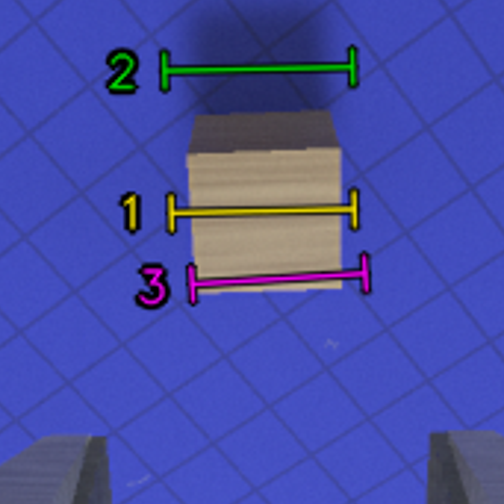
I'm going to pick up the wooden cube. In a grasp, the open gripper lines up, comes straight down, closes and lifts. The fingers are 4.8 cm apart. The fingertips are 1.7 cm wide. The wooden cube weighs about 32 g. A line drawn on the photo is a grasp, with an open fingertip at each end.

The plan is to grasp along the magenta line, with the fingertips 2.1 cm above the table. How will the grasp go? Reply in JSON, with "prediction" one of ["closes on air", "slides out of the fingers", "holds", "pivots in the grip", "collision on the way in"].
{"prediction": "holds"}
